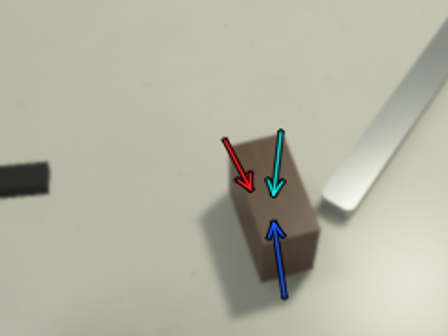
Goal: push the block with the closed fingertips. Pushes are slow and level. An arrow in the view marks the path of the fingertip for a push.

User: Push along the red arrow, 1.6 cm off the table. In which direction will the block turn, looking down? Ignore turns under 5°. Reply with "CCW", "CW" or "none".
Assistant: none
